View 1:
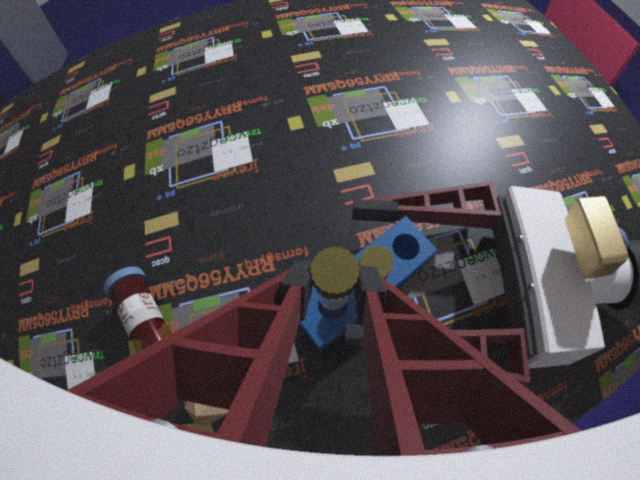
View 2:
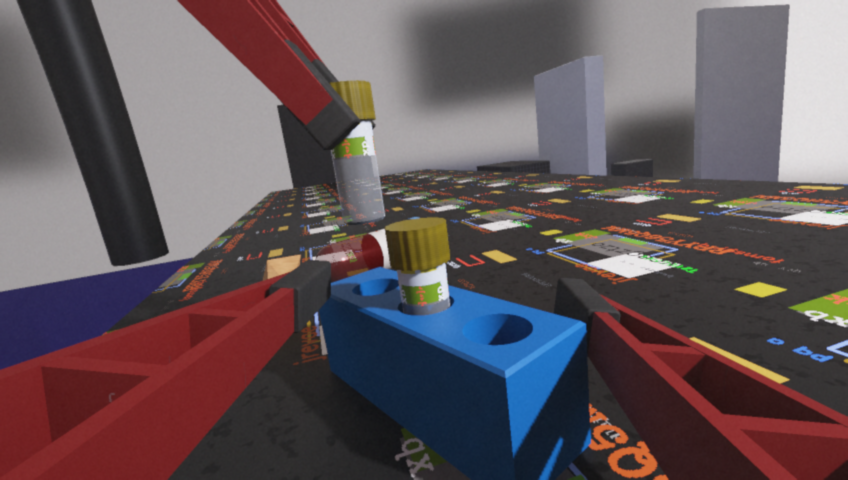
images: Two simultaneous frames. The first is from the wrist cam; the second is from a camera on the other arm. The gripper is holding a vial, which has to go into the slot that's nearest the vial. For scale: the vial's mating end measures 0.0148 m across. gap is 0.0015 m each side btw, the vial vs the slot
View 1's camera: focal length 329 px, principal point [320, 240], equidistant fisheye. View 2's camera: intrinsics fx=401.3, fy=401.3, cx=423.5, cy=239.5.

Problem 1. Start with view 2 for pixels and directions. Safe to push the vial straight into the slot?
Yes. It's lined up and straight, so guide it straight in.
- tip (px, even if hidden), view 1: [333, 295]
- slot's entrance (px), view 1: [332, 304]
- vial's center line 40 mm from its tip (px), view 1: [334, 273]
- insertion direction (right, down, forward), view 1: [0.02, 0.38, 0.93]
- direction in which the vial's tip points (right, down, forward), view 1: [0.02, 0.38, 0.93]
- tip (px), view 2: [364, 220]
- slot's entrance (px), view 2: [376, 286]
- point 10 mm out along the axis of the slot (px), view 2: [372, 260]
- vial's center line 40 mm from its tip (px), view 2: [345, 103]
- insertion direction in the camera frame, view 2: [0.13, 0.97, 0.22]
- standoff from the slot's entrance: 25 mm
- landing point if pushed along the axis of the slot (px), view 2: [375, 286]
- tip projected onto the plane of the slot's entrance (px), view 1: [332, 305]
